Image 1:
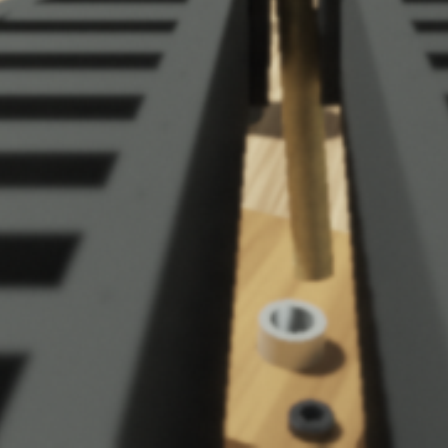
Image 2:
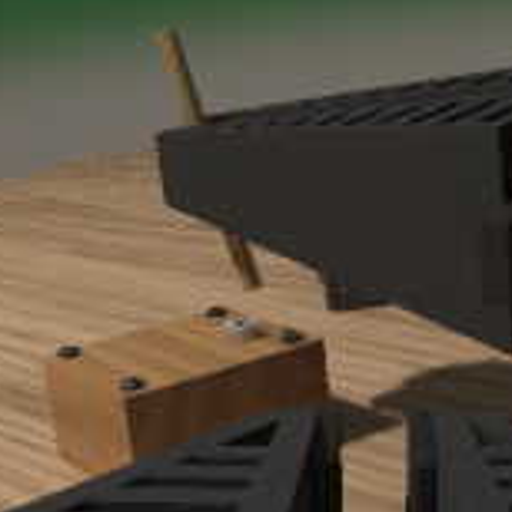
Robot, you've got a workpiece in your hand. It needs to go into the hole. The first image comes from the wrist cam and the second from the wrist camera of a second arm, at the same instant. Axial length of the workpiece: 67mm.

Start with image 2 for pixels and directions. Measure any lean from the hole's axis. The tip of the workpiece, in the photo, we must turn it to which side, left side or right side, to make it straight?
left

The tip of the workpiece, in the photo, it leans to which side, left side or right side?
right

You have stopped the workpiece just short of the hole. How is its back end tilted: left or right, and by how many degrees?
Left, 12°

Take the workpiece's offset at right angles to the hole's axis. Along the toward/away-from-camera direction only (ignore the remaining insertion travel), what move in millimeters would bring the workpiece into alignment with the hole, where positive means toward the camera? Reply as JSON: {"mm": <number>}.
{"mm": -1}

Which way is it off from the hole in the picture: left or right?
Right

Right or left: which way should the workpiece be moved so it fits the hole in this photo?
left
